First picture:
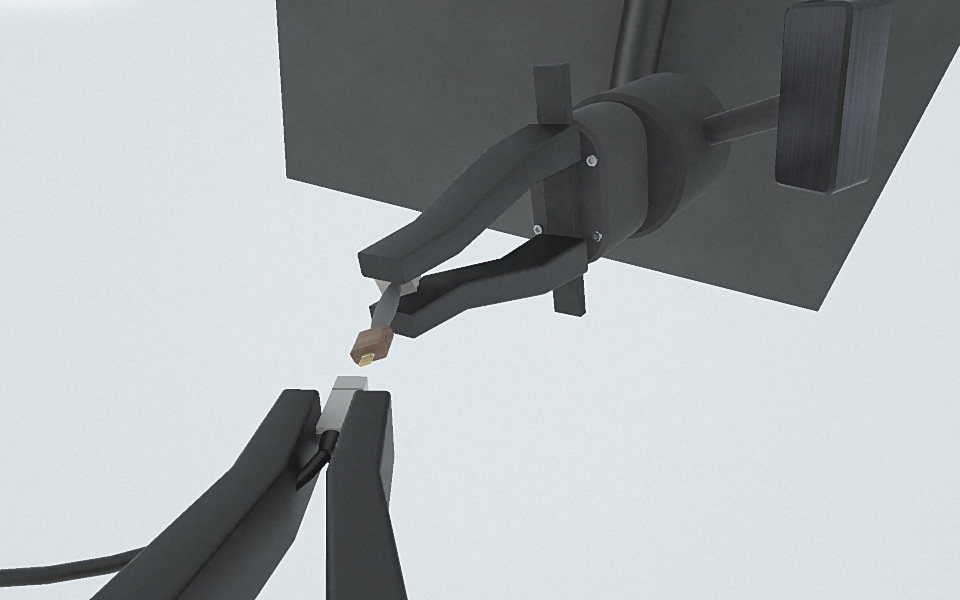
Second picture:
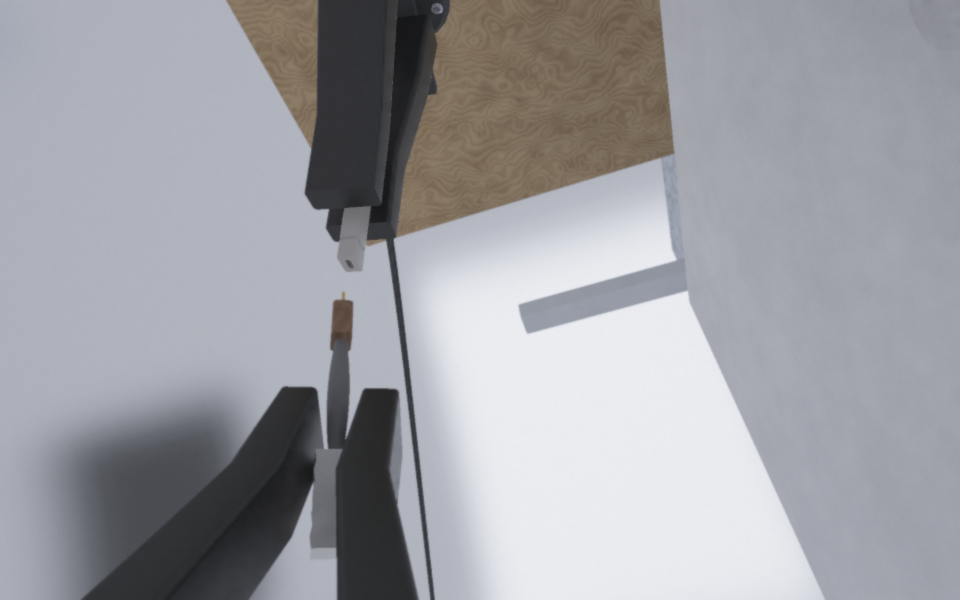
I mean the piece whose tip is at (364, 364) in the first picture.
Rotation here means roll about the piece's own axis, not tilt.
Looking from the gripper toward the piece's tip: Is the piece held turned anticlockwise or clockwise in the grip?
Clockwise
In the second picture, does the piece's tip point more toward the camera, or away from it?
Away
